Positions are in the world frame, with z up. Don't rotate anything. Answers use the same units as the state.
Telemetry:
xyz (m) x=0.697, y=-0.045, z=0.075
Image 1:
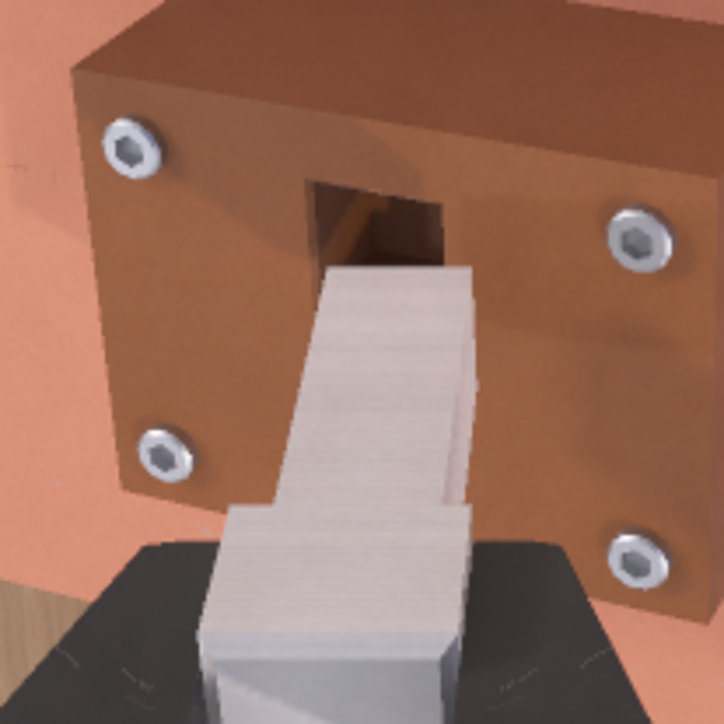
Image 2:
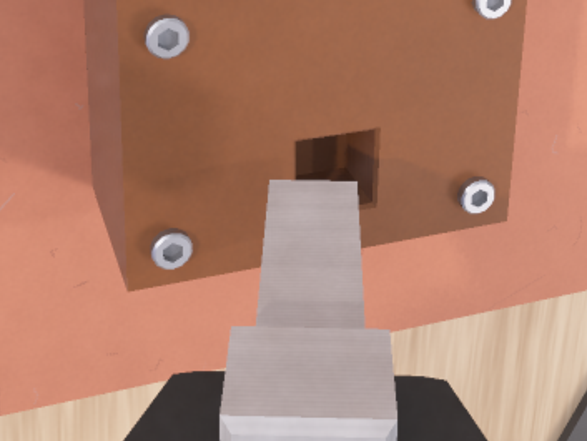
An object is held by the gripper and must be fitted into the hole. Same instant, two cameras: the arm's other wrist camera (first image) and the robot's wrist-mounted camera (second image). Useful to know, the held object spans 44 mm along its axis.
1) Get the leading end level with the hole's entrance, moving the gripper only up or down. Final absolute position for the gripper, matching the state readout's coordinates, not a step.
x=0.697, y=-0.045, z=0.066
